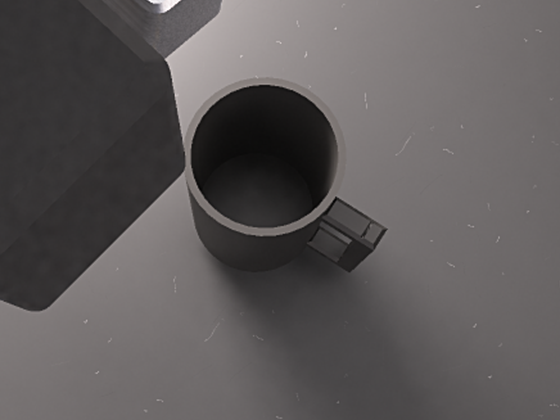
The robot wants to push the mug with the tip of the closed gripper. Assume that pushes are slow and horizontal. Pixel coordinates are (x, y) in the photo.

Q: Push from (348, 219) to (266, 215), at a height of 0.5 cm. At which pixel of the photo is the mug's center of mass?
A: (269, 196)

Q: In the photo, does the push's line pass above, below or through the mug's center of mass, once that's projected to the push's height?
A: Through it

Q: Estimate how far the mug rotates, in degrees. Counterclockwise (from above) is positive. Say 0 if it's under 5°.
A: 0
